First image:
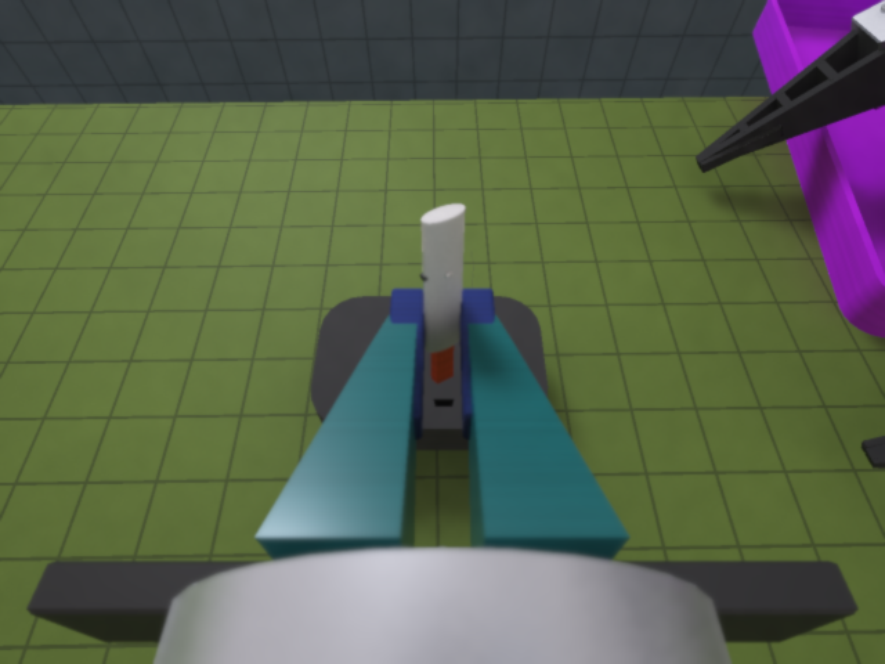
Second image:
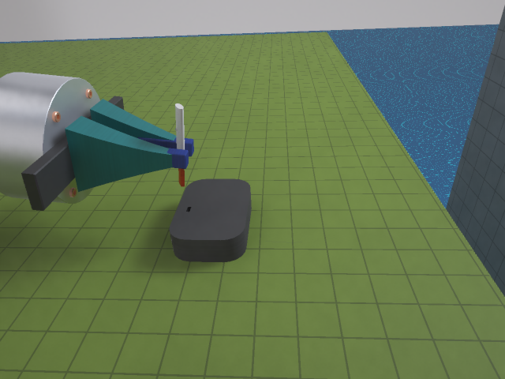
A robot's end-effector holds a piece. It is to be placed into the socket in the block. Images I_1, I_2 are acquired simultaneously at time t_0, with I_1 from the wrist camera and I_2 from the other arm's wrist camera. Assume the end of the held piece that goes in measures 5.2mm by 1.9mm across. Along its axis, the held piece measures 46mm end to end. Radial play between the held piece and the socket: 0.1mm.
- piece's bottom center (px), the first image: [443, 377]
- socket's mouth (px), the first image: [443, 402]
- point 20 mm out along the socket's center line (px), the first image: [443, 364]
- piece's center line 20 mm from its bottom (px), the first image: [443, 319]
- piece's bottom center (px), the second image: [181, 184]
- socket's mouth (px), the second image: [188, 209]
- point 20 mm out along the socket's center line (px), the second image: [183, 179]
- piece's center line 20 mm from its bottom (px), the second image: [180, 152]
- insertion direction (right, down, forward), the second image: [0.04, 0.85, 0.53]
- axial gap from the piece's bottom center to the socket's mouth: 16.7 mm
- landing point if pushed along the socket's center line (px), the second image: [185, 209]
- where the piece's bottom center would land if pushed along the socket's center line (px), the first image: [443, 408]

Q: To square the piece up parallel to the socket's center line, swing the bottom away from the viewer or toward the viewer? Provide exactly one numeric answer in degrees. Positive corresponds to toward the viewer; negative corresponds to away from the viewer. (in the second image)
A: 2

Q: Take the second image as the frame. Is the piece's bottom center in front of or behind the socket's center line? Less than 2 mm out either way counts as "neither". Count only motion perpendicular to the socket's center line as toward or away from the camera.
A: neither

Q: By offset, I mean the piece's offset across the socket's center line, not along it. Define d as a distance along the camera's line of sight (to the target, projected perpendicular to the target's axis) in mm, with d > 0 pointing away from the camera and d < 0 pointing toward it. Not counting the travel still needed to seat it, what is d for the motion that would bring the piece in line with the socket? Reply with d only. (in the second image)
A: -0.7

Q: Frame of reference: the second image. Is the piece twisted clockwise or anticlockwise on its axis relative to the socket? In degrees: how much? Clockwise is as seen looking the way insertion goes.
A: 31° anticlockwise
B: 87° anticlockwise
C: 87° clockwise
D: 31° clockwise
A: A

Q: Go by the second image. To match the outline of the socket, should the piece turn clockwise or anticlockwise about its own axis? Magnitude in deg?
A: 31° clockwise

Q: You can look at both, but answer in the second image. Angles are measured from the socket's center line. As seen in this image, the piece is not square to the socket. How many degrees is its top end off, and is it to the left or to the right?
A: 7 degrees, to the right

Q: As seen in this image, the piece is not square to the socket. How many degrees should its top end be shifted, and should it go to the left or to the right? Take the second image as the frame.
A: 7 degrees, to the left

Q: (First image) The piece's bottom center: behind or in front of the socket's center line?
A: in front

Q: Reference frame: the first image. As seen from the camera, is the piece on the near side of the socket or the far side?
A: near
